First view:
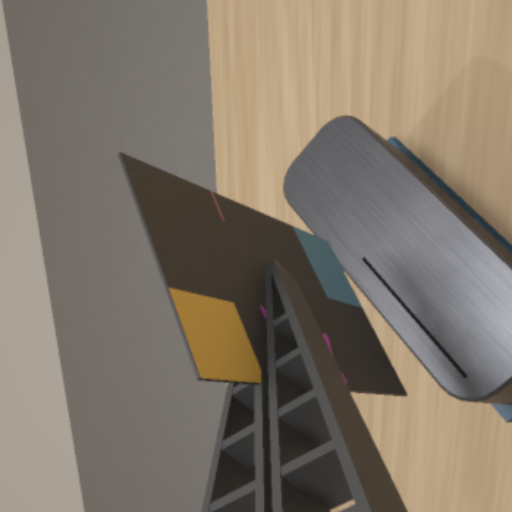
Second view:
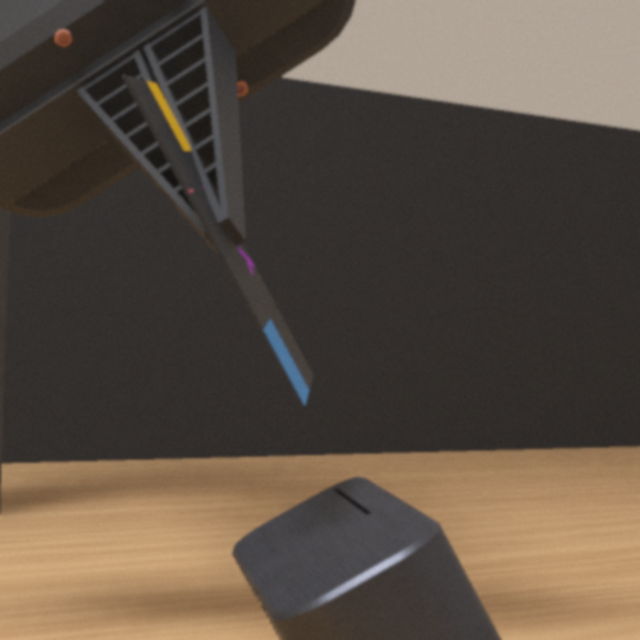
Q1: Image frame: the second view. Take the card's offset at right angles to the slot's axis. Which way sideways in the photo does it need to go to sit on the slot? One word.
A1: left
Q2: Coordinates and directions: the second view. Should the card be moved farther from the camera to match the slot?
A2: No
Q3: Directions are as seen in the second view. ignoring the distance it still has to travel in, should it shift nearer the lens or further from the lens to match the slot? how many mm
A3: nearer the lens, 2.3 mm
